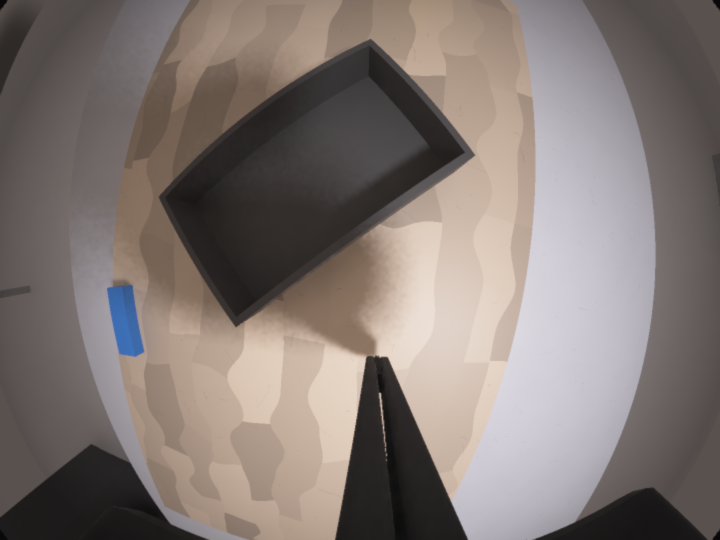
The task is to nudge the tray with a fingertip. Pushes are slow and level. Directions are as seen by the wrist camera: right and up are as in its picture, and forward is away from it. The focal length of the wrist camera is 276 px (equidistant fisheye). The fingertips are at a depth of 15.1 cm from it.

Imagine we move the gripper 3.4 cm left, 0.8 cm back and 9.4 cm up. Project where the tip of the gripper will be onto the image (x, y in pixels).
(315, 194)

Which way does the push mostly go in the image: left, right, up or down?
up

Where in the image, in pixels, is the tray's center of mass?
(308, 177)

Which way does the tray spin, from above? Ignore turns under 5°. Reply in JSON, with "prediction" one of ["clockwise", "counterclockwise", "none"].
{"prediction": "none"}

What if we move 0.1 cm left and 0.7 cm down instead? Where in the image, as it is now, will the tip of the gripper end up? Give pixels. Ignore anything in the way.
(375, 375)

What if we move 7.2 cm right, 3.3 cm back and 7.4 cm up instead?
(524, 228)

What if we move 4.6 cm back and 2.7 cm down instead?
(381, 450)

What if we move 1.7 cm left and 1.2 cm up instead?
(347, 344)

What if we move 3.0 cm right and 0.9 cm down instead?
(426, 376)

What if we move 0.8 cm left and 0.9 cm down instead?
(363, 377)

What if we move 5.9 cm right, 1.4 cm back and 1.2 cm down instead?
(480, 385)

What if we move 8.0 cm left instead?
(243, 358)
